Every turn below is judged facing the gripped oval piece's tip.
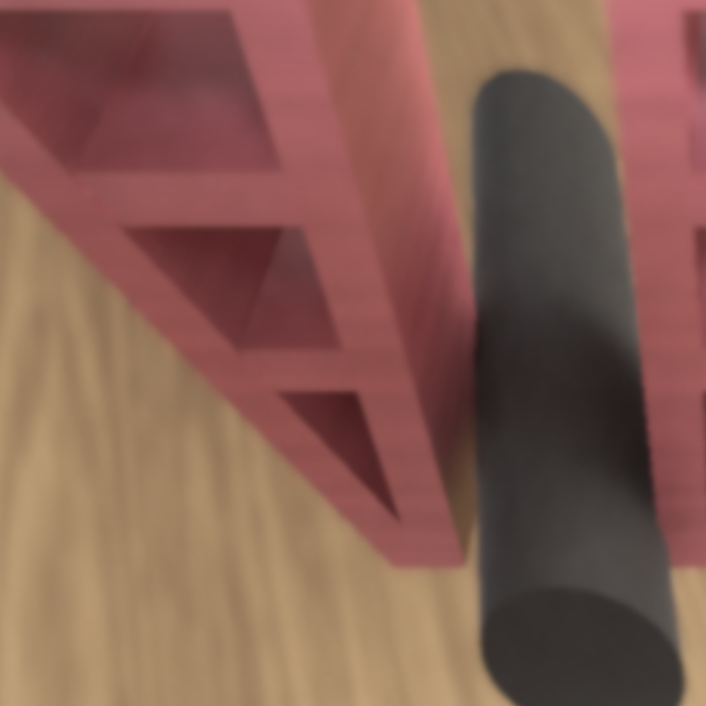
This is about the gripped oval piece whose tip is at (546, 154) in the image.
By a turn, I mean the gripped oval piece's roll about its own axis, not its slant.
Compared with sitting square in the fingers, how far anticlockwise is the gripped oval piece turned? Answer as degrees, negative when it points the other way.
-19
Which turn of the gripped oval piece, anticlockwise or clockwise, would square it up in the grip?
Anticlockwise
